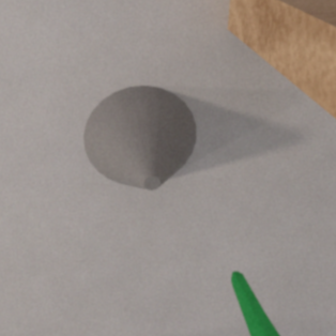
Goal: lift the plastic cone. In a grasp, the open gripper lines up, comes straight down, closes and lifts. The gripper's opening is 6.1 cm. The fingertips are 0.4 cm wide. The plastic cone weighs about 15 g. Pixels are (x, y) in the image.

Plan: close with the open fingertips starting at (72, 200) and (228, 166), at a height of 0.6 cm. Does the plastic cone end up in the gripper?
No
